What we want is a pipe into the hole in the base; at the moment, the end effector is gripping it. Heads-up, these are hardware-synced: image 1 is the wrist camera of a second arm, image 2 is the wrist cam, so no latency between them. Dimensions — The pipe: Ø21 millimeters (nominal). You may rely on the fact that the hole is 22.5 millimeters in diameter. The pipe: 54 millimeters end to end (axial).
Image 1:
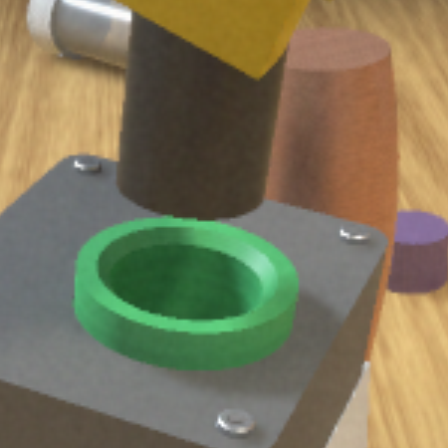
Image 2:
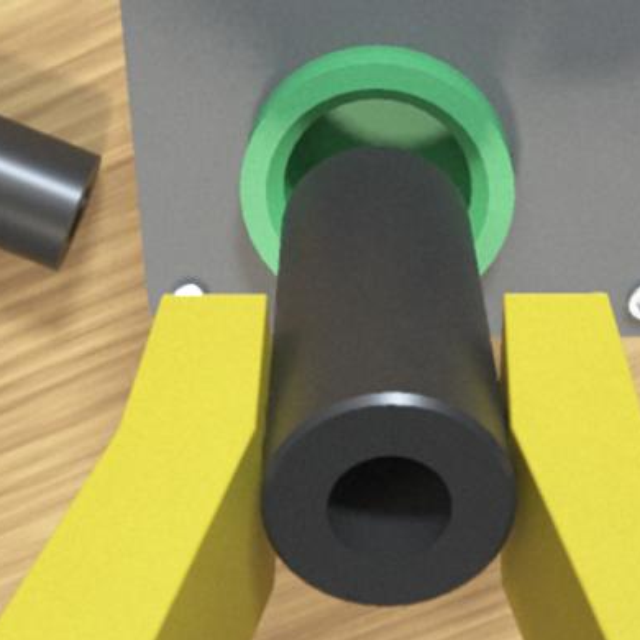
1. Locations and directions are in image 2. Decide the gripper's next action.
Tilt the pipe's tail end 2.3° left, pivoting on its tip. Shift the pipe 1 mm away from the camera. Then slide it straight in.
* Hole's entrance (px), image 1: [187, 271]
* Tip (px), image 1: [190, 186]
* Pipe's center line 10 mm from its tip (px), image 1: [198, 120]
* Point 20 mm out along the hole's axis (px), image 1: [201, 146]
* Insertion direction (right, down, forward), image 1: [-0.05, 0.84, 0.53]
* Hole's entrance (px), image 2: [377, 196]
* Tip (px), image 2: [376, 235]
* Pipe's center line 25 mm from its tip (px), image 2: [381, 342]
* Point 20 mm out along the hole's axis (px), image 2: [373, 269]
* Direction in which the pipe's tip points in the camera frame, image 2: [-0.06, -0.50, 0.86]
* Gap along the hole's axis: 14 mm
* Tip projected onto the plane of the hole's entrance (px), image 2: [378, 188]
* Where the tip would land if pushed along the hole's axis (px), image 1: [181, 268]
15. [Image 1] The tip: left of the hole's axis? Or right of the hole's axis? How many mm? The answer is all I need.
1 mm left
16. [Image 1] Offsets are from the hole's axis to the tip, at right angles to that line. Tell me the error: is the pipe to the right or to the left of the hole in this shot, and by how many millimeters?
To the left, 1 millimeter
